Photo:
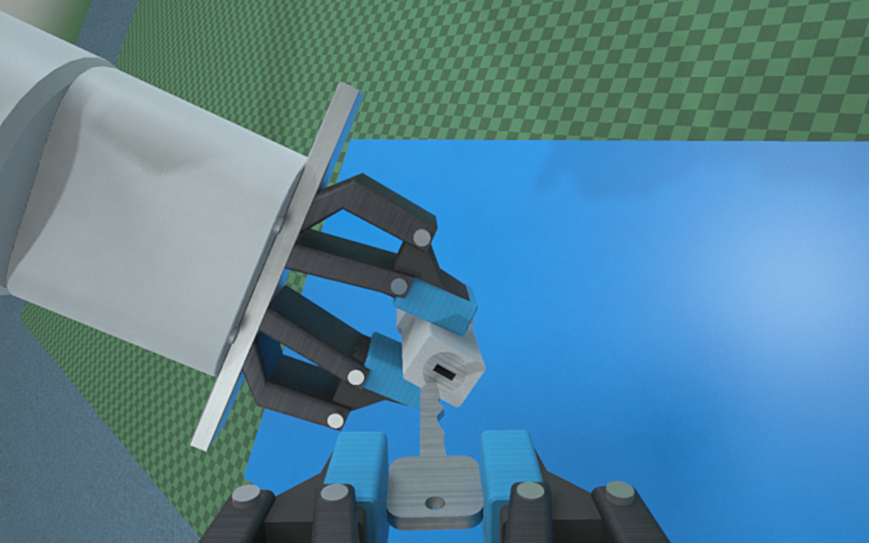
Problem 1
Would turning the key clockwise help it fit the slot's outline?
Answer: Yes.
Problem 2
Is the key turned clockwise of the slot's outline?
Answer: No.
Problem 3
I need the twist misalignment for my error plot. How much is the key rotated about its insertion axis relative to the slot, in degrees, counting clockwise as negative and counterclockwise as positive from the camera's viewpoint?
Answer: 33°
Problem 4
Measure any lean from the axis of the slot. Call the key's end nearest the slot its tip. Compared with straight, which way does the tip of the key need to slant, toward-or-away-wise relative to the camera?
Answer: Away from the camera
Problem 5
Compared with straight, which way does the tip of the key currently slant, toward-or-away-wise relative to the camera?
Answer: Toward the camera
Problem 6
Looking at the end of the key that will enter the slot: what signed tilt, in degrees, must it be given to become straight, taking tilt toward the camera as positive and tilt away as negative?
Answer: -2°
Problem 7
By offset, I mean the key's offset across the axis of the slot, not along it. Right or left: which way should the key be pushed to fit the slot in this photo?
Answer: It should be pushed to the right.
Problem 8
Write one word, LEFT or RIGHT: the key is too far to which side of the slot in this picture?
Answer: LEFT
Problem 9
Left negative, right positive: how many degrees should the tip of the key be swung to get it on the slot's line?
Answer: -3°
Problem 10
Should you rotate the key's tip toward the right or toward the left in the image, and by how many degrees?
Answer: Toward the left, 3°
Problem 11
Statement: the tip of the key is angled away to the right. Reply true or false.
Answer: true
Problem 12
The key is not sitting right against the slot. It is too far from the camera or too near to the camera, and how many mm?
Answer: Too far from the camera, by 2.4 mm.
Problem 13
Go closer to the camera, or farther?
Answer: Closer.
